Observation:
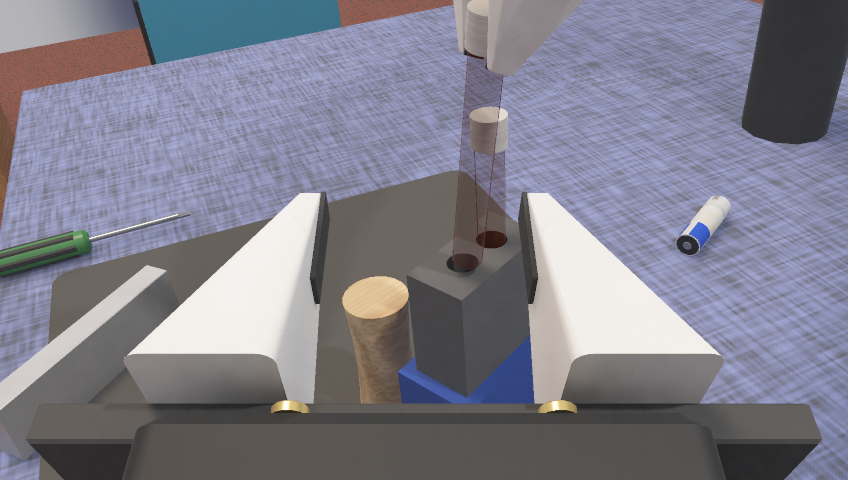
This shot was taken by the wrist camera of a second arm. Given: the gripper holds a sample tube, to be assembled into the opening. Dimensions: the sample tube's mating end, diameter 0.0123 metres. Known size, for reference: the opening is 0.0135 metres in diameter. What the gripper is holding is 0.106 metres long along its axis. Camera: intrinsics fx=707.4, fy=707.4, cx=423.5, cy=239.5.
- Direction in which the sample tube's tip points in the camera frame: [-0.03, 0.75, 0.66]
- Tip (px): x=467, y=260
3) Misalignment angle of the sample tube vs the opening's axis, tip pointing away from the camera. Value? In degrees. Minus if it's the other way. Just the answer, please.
+6.6
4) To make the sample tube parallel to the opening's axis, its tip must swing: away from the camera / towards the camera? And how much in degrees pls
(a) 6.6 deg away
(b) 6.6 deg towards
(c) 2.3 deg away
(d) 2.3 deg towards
b
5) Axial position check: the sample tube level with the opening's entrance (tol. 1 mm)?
No
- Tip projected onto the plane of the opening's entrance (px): x=467, y=270
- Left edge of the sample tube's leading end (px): x=453, y=259
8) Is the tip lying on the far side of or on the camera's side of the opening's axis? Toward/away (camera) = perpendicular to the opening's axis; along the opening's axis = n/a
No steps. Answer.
Camera's side
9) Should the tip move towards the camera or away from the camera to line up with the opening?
Away
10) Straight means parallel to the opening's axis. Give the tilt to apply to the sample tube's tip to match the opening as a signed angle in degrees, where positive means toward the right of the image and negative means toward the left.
+6.0°
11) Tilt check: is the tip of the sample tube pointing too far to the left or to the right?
left
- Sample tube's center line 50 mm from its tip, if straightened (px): x=461, y=149
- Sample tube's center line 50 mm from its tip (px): x=476, y=157
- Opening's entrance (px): x=462, y=262
